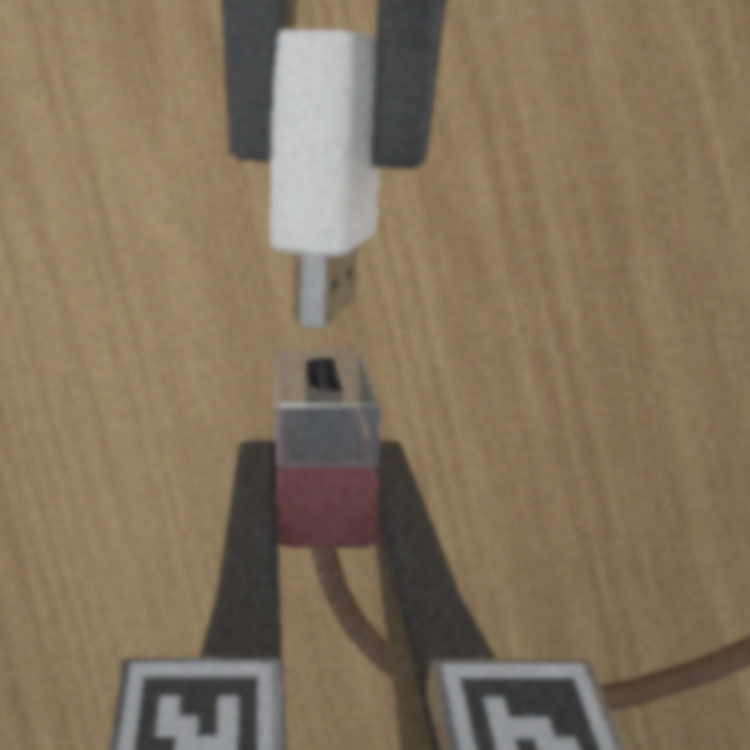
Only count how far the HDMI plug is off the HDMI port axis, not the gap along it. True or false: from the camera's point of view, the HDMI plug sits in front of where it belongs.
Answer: True
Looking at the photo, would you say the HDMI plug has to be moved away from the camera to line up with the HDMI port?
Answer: Yes
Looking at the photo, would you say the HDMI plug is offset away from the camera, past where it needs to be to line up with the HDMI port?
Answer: No
